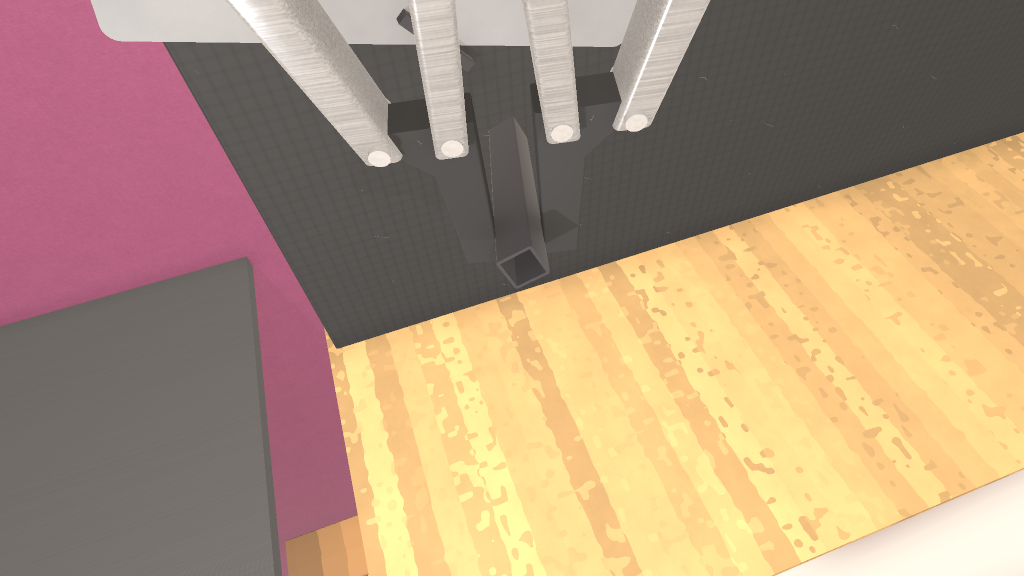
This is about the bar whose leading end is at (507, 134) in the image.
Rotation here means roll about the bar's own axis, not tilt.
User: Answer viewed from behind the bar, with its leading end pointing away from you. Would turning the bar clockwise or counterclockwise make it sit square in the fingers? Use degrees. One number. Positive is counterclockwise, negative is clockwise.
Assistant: -24
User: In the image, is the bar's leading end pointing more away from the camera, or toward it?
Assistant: away
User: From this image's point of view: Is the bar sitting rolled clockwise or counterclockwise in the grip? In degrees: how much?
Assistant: counterclockwise, 24°
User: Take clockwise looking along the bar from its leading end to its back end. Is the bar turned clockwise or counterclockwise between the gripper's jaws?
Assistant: clockwise
